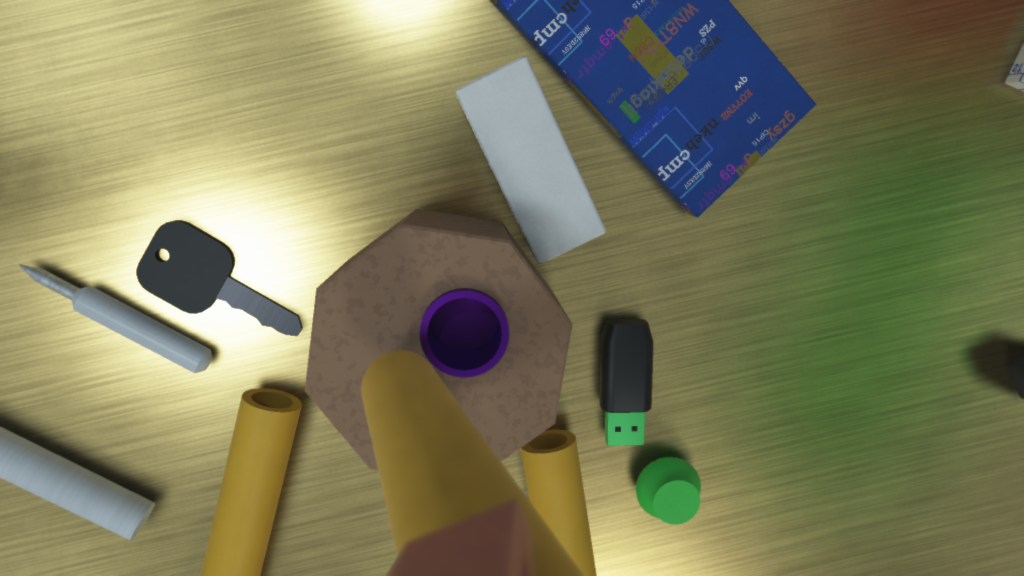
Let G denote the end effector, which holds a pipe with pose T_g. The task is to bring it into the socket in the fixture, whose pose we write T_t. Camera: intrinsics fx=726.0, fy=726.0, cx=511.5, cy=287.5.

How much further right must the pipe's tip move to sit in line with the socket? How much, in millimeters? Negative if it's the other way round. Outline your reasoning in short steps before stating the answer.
Leading end at [399, 387], socket at [464, 334]
Gap along the axis ≈ 9.4 mm
Pushed straight in, it lands at [403, 375]
Its miss has a component of 53.4 px left
Scale that way ≈ 4.11 px/mm
Offset = 53.4 / 4.11 = 13.0 mm
=> 13.0
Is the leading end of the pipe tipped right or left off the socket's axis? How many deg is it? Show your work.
Leading end at [399, 387]
50 mm back along its center line: [431, 457]
If it were straight, that would be at [371, 484]
The difference has a component of 54.3 px right
At about 6.08 px/mm, that's 54.3 / 6.08 = 8.9 mm
Its tail end leans asin(8.9 / 50) = 10° that way, so its leading end points left
=> Left, 10°
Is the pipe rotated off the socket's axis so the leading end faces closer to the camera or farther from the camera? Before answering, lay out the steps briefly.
Leading end at [399, 387]
50 mm back along its center line: [431, 457]
If it were straight, that would be at [371, 484]
The difference has a component of 32.4 px closer to the camera
At about 5.67 px/mm, that's 32.4 / 5.67 = 5.7 mm
Its tail end leans asin(5.7 / 50) = 7° that way, so its leading end points farther from the camera
=> Farther
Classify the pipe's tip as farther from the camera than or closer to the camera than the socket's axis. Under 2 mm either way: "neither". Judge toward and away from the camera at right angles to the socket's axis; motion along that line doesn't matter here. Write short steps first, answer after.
Leading end at [399, 387], socket at [464, 334]
Gap along the axis ≈ 9.4 mm
Pushed straight in, it lands at [403, 375]
Its miss has a component of 50.2 px farther from the camera
Scale that way ≈ 3.96 px/mm
Offset = 50.2 / 3.96 = 12.7 mm
=> Farther
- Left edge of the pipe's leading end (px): [361, 383]
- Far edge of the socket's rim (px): [458, 369]
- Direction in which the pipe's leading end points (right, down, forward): [-0.25, -0.10, 0.96]
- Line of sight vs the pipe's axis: 15°
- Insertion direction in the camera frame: [-0.06, -0.18, 0.98]
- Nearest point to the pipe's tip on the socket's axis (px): [464, 344]
